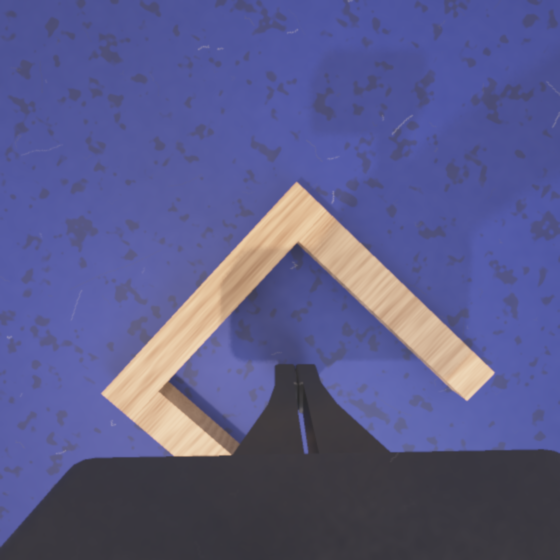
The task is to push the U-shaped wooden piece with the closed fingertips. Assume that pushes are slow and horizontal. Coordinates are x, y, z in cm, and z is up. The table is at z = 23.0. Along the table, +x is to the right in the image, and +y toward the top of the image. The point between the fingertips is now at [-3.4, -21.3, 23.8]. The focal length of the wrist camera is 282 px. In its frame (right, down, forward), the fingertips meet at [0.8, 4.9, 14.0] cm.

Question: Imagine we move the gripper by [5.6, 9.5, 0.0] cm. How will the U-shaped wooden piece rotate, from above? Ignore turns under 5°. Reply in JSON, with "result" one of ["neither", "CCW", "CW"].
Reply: {"result": "CCW"}
